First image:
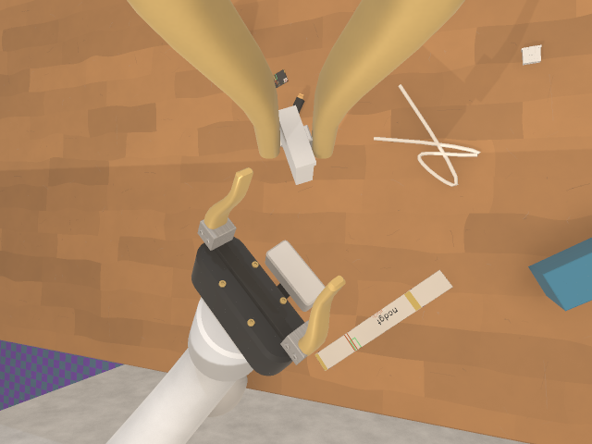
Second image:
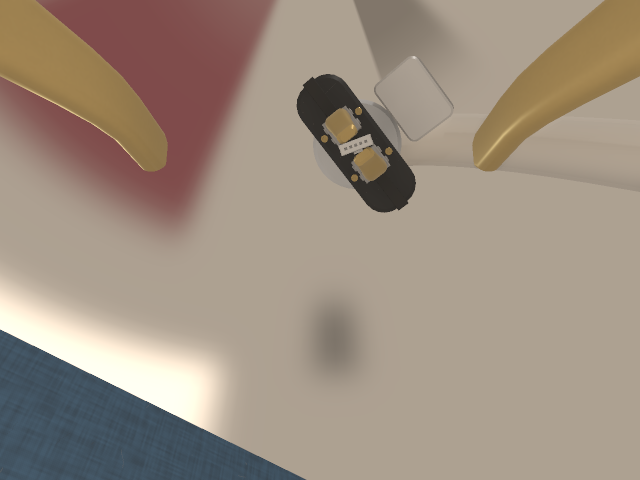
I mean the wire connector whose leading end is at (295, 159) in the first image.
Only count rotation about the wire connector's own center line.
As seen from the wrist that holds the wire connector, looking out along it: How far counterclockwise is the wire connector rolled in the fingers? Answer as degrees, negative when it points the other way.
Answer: 18
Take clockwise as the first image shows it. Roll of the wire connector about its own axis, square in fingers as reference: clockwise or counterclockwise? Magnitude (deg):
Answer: 18 degrees counterclockwise
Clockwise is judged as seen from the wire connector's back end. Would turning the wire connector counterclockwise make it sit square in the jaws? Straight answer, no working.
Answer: no
